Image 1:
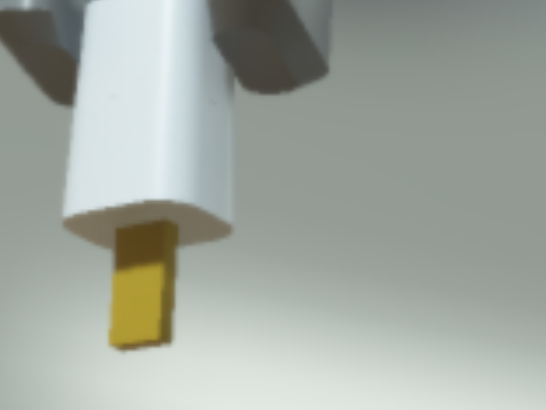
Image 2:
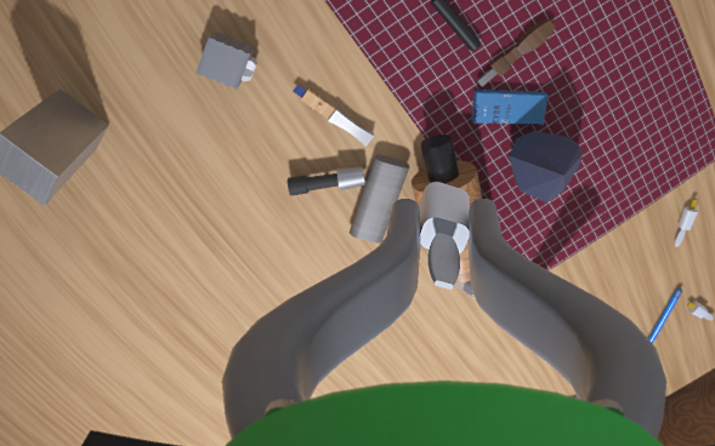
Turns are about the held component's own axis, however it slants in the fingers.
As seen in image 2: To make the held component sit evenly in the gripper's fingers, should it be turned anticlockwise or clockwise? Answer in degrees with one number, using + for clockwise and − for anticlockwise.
-18.3
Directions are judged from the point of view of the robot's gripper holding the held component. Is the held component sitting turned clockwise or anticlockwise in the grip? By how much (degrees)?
clockwise, 18.3°
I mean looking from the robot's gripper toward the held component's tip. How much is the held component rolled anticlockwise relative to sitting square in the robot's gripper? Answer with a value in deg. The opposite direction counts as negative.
-18.3
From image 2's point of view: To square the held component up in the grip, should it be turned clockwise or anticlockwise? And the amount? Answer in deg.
anticlockwise, 18.3°
